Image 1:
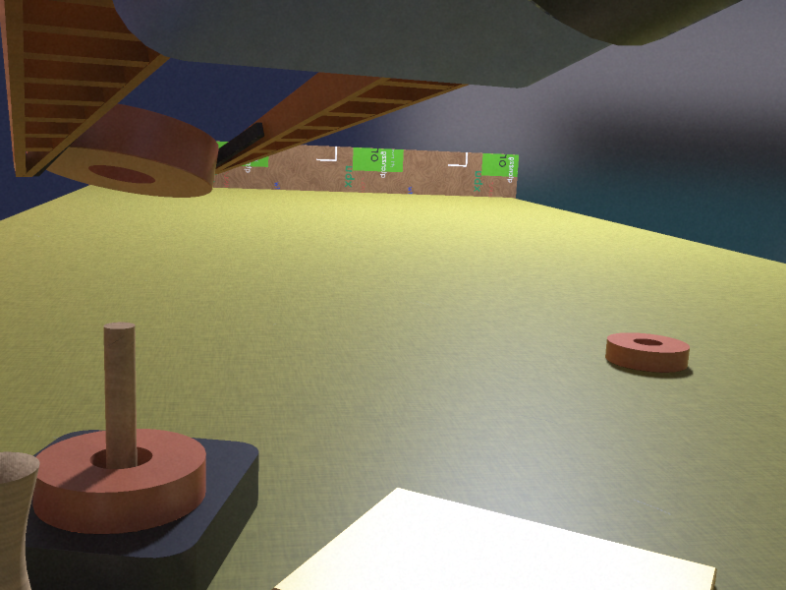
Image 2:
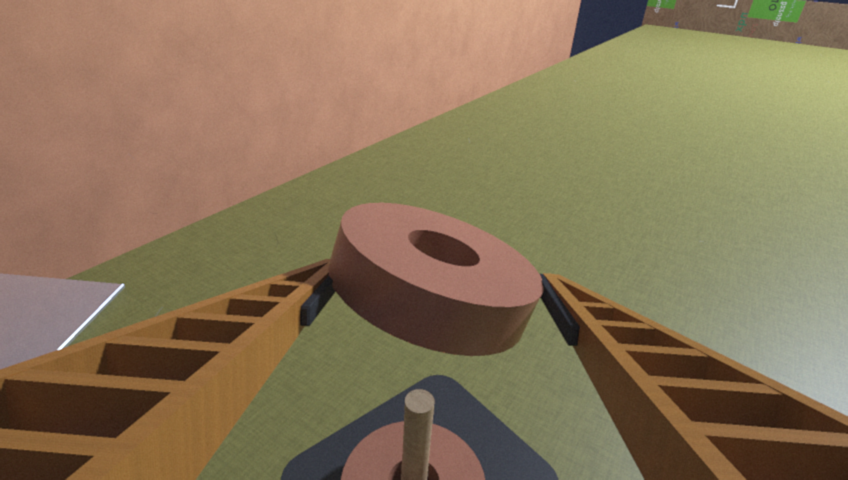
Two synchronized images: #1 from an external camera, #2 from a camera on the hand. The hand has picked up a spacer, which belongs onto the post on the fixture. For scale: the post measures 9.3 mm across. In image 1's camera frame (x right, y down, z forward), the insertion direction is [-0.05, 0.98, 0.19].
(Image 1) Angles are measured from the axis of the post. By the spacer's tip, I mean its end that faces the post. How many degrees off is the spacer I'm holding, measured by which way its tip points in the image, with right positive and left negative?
-9.5°
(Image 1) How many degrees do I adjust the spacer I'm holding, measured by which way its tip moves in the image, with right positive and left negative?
9.5°
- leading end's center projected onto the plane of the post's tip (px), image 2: (418, 411)
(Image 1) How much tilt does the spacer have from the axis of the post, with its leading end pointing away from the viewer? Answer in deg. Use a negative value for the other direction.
-15.3
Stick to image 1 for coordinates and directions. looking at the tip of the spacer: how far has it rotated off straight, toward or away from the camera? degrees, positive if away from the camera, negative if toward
-15.3°
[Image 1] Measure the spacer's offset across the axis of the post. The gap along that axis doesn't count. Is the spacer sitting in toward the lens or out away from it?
in
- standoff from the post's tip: 46.5 mm
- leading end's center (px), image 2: (427, 291)
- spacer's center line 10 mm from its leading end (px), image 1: (127, 141)
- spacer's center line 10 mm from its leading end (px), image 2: (440, 258)
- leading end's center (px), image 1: (122, 174)
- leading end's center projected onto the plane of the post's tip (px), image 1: (124, 328)
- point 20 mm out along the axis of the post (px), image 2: (423, 354)
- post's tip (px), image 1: (119, 325)
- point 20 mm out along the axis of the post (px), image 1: (118, 261)
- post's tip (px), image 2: (419, 400)
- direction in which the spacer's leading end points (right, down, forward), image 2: [-0.31, 0.88, 0.35]
